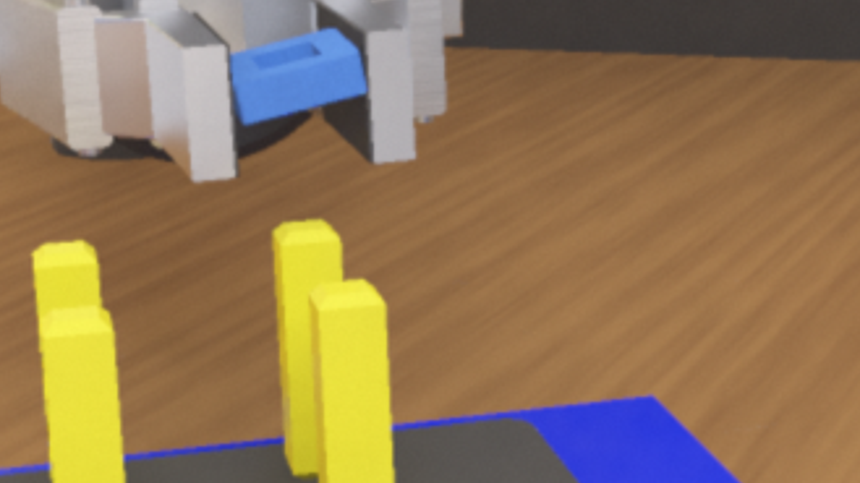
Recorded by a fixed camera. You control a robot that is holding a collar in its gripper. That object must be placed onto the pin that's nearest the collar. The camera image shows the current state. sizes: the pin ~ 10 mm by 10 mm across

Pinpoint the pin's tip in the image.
[305, 225]
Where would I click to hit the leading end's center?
[295, 95]
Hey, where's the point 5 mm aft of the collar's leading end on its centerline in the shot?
[288, 67]
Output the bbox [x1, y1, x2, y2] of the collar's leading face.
[224, 65, 369, 126]
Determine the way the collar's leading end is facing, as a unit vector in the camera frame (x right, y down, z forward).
[0.19, 0.93, 0.30]
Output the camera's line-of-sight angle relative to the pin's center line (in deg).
76°
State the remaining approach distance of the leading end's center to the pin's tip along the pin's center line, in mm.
21.0 mm
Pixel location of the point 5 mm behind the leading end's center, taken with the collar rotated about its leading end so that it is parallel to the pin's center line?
[293, 66]
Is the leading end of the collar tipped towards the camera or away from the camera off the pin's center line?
Away
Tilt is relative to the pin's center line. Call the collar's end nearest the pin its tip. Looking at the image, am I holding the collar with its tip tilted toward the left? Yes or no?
No
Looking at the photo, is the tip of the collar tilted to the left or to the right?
To the right.
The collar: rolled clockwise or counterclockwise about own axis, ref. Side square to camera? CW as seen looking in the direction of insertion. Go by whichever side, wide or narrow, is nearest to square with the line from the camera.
Counterclockwise
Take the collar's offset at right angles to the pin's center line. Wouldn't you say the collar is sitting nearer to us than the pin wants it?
No
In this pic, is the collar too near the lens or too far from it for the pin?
Too far
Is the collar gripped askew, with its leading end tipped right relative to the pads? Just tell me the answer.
Yes
